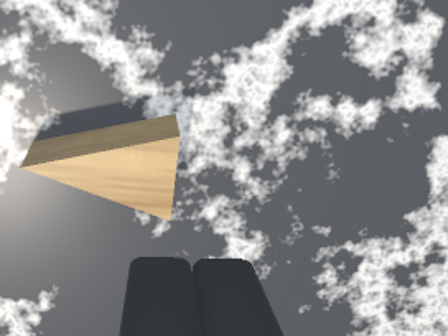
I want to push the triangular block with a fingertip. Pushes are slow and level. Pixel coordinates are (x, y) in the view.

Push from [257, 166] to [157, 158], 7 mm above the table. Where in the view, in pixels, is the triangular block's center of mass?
[124, 161]

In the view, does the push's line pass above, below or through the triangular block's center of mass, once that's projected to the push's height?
Through it

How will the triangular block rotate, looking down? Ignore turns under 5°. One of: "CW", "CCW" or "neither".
neither
